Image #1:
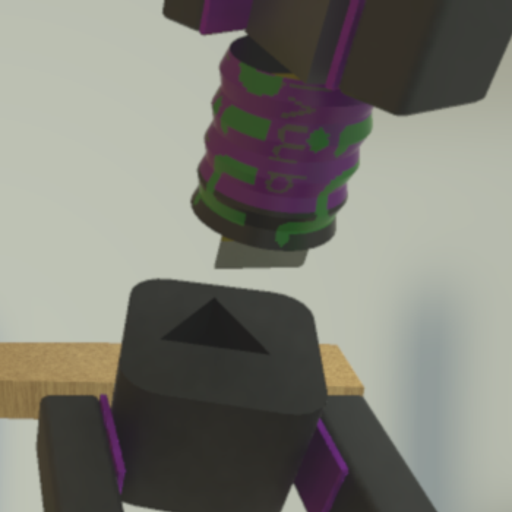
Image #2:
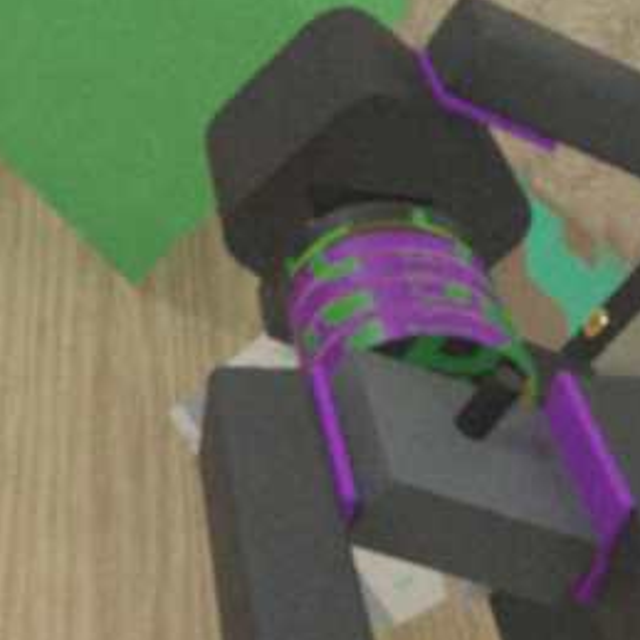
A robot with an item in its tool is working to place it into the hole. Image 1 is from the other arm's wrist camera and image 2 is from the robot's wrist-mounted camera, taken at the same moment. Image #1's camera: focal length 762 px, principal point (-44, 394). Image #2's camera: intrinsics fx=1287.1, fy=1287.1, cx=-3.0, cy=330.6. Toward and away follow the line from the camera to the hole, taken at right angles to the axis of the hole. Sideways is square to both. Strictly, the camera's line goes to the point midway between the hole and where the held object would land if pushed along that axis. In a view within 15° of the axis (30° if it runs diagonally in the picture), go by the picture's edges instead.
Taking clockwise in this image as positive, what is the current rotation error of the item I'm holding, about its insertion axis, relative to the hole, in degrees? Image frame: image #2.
-17°

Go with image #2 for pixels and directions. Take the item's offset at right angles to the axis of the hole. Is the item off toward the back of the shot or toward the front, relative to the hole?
Toward the front

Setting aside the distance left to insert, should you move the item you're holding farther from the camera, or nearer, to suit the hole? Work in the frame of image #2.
Farther

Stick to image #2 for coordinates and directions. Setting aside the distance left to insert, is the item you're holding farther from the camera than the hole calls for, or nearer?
Nearer
